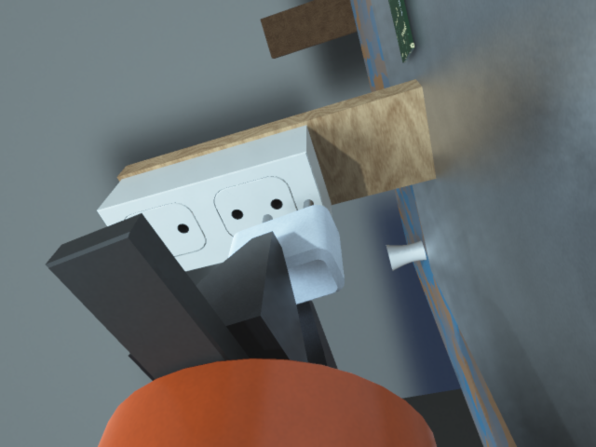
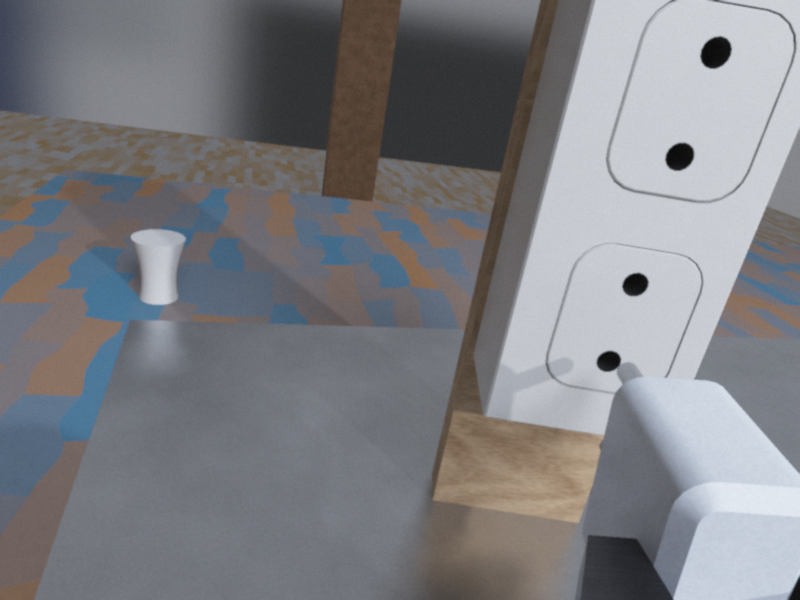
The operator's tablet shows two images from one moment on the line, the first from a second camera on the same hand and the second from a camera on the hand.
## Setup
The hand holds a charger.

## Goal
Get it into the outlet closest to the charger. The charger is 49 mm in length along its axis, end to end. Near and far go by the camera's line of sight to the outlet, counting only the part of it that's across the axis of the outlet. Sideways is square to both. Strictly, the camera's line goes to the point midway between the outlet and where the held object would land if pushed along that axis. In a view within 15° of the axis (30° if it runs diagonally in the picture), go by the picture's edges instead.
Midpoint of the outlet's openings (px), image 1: (256,209)
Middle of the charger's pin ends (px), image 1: (288,210)
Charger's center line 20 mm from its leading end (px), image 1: (285,237)
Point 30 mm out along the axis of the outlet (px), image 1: (249,249)
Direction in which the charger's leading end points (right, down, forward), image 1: [0.02, -0.54, 0.84]
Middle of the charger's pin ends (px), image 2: (617,408)
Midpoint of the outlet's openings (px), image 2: (621,324)
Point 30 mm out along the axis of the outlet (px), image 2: (675,399)
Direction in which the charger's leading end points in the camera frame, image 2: [0.05, -0.39, 0.92]
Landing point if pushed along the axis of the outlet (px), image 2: (604,384)
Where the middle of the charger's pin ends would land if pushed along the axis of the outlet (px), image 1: (288,199)
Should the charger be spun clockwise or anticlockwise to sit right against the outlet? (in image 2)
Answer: clockwise
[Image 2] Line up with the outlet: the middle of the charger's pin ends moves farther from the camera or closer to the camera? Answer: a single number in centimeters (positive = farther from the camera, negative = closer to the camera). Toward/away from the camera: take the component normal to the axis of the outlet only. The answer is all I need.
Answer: -1.19
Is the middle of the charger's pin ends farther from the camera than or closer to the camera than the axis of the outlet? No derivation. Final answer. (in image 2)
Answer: Farther
